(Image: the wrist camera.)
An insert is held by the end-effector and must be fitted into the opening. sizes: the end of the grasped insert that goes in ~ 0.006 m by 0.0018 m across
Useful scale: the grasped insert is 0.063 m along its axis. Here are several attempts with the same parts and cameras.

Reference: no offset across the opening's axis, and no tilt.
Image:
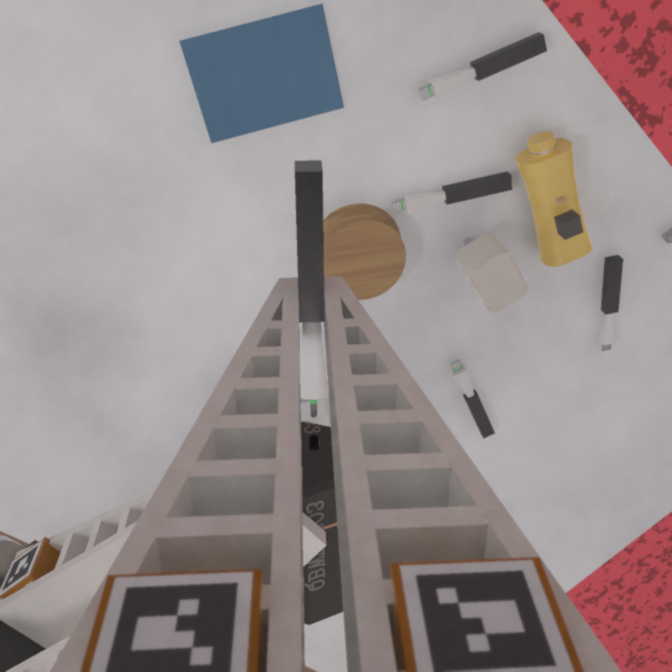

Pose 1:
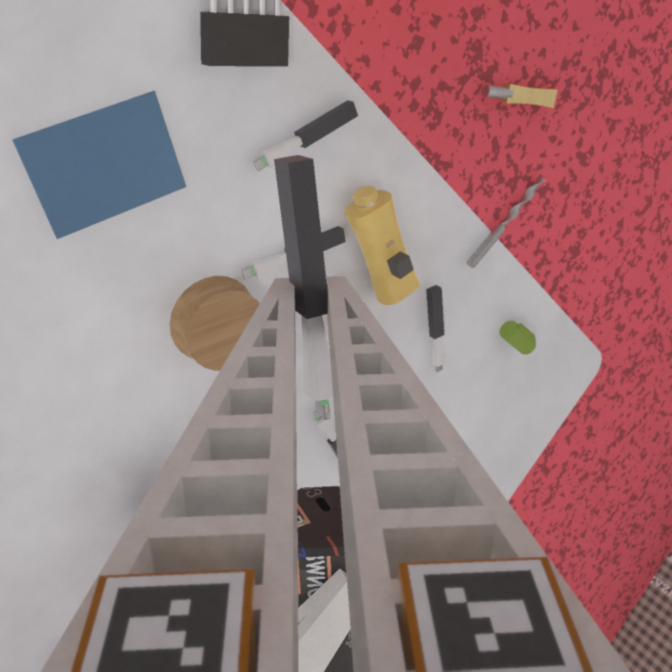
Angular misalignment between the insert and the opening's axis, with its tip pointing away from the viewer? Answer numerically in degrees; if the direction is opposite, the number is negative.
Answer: -3

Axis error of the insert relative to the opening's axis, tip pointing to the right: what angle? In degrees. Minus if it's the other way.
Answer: 4

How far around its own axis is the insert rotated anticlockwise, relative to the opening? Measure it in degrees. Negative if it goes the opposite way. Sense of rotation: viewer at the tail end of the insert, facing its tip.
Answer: 1

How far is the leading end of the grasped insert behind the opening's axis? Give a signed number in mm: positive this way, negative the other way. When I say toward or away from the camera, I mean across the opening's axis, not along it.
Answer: -3

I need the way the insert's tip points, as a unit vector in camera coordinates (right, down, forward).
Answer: [0.10, 0.92, 0.37]

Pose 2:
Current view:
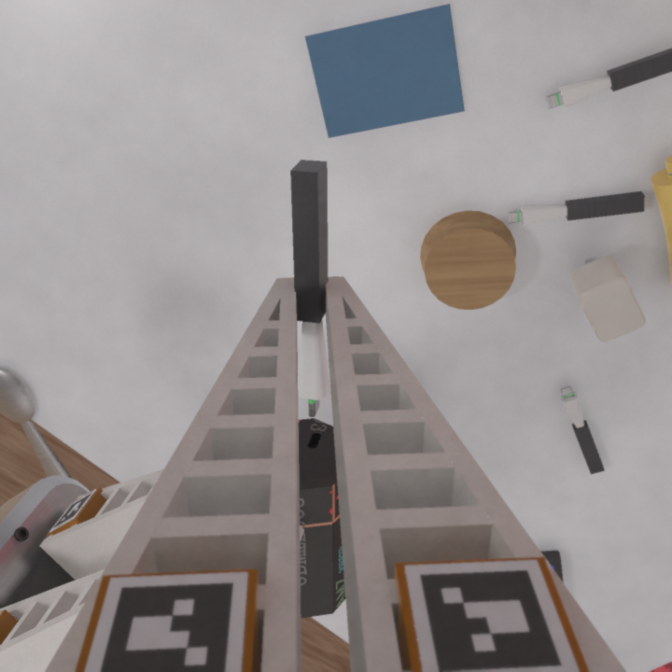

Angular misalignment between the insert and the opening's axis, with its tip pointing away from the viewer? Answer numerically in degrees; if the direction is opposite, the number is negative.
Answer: 0

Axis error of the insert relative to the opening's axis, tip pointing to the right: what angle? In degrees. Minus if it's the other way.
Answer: 0

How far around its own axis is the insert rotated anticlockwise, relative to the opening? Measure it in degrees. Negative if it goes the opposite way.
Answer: 0

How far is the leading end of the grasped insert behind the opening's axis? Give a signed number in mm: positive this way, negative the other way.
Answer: 0

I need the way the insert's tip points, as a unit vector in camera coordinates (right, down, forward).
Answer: [0.00, 0.88, 0.48]

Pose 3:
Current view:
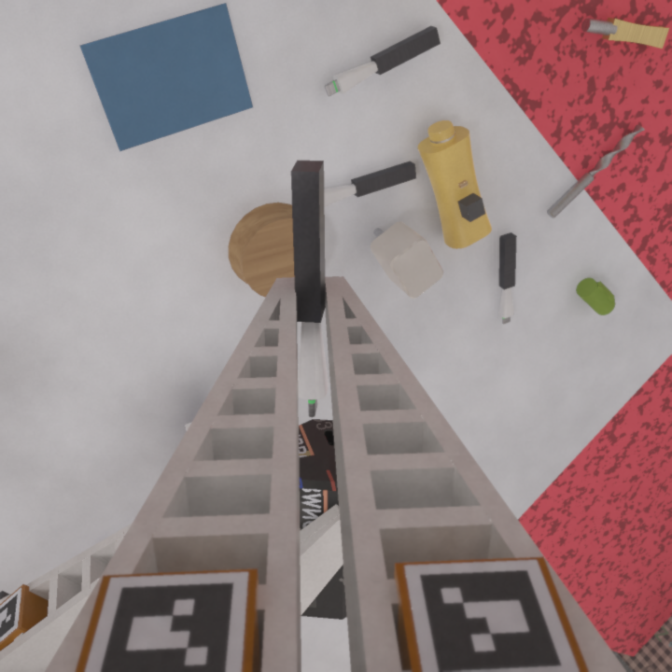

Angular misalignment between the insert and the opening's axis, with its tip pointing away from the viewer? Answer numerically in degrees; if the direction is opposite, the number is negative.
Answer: 0

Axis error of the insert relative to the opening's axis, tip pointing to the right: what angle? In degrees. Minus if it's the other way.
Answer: 0

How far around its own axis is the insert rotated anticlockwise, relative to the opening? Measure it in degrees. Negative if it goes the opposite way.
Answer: -23

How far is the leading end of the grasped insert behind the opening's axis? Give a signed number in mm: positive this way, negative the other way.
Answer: -1

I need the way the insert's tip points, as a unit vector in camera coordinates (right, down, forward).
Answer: [0.00, 0.88, 0.48]
